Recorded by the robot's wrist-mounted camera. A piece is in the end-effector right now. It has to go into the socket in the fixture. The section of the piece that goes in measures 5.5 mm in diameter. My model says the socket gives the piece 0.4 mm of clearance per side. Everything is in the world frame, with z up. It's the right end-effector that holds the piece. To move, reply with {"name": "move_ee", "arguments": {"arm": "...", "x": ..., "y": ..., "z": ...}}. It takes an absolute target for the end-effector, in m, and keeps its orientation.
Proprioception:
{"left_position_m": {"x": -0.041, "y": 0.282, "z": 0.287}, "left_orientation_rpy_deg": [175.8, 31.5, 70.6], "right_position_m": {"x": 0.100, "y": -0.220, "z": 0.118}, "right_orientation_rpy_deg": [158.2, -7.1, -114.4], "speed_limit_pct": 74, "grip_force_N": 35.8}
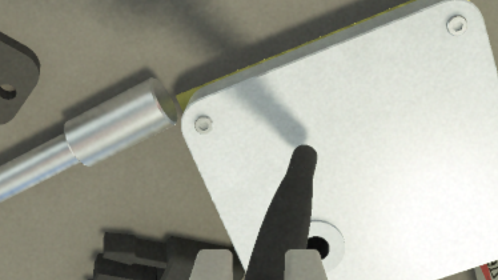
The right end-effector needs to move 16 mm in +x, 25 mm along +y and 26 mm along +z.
{"name": "move_ee", "arguments": {"arm": "right", "x": 0.116, "y": -0.195, "z": 0.144}}
